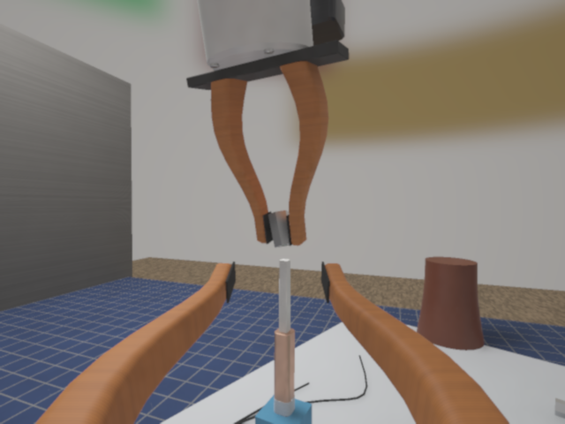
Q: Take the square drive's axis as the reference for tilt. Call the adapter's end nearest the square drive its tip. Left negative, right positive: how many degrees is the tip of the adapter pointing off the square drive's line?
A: 12°

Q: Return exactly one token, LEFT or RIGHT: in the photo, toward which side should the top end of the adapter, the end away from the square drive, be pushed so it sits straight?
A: RIGHT

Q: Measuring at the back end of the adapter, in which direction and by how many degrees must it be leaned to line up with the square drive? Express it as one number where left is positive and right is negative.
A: -12°

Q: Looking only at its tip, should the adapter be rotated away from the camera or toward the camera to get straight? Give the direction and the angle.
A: Away from the camera, 10°

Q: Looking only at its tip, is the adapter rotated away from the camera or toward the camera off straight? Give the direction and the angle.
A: Toward the camera, 10°

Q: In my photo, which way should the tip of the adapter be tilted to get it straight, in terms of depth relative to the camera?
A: Away from the camera

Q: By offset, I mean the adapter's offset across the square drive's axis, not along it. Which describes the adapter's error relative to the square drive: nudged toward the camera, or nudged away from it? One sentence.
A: It's nudged toward the camera.
